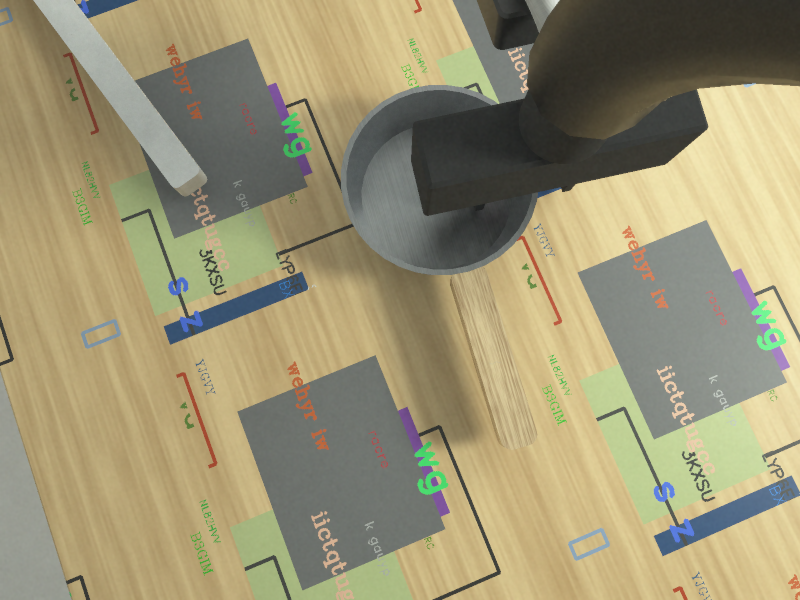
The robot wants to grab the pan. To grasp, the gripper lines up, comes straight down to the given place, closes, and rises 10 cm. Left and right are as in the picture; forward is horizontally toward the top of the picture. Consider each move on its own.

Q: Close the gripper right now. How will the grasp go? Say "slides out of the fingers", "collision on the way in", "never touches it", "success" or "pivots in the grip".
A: pivots in the grip

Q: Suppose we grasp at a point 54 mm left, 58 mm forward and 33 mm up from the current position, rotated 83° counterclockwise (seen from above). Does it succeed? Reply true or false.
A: false
